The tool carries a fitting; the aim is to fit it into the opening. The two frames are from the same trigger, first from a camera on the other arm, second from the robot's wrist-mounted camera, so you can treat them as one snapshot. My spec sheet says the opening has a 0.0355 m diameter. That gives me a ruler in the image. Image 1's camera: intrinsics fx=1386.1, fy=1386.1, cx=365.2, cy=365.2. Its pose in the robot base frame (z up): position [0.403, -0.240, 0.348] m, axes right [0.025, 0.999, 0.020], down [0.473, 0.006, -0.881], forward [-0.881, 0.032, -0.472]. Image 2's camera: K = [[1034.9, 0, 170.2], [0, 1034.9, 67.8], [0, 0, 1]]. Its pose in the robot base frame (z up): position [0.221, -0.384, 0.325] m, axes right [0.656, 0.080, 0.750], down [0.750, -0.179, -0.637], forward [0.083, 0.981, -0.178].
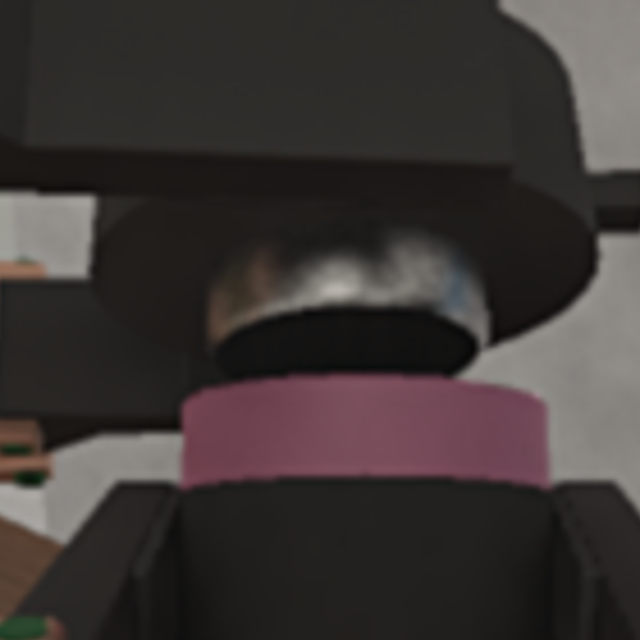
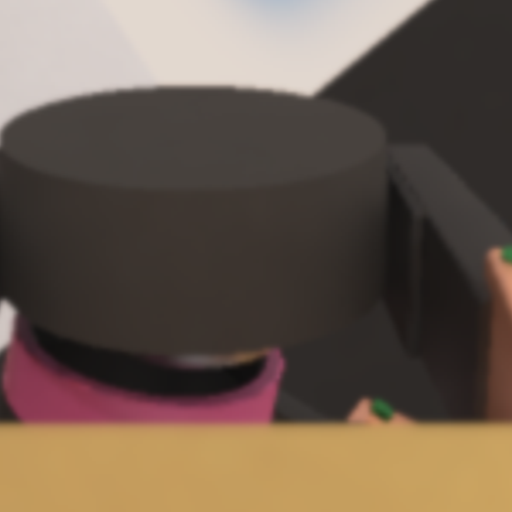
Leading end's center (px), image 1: (347, 356)
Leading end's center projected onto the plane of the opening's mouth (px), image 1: (347, 398)
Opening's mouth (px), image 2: (148, 334)
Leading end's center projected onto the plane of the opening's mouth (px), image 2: (186, 348)
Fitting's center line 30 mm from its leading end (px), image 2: (191, 129)
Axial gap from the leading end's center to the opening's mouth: 4.8 mm
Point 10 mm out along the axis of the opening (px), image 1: (365, 322)
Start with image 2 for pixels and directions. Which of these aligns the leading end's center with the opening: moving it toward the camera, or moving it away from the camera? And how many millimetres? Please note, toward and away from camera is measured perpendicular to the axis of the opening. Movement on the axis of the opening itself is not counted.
Away, 2.2 mm
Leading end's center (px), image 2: (192, 319)
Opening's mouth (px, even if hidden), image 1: (365, 406)
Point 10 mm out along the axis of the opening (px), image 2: (159, 274)
